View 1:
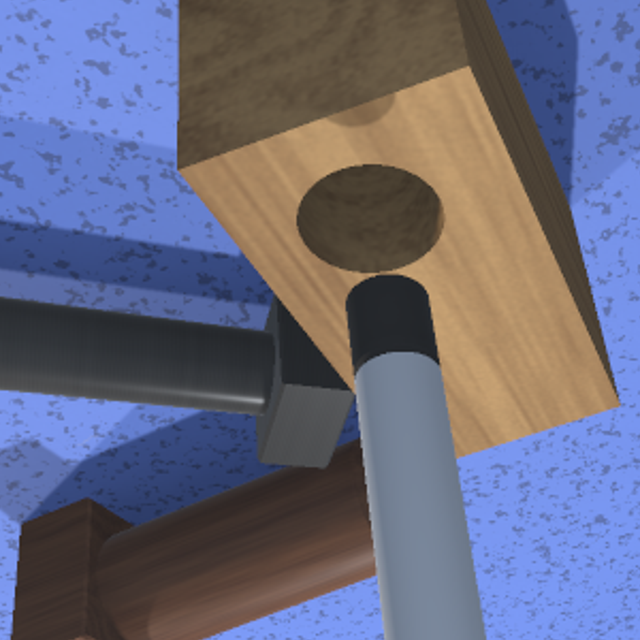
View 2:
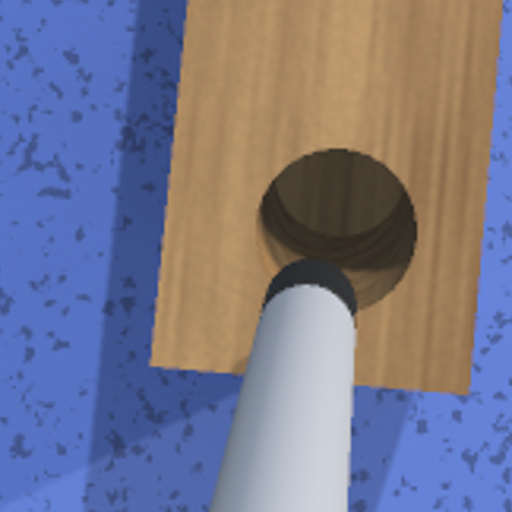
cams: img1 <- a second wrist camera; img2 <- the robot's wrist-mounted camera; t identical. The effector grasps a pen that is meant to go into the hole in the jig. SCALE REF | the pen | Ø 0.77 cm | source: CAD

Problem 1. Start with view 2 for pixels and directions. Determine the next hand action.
Shift the pen 0.30 cm up in the image. Then slide it straight in.
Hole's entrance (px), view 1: [371, 221]
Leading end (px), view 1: [386, 295]
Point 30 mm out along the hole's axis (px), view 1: [401, 460]
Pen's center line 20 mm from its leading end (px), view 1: [411, 470]
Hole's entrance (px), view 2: [336, 230]
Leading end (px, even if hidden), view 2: [310, 302]
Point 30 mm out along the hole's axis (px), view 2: [330, 319]
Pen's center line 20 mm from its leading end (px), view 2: [300, 372]
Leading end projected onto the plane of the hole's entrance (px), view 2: [315, 264]
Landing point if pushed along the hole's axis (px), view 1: [373, 194]
